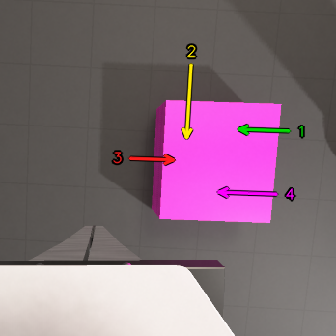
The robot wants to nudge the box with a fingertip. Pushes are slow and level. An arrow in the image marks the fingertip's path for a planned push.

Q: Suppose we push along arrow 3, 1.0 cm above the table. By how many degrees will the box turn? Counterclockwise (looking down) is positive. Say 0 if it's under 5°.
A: 0
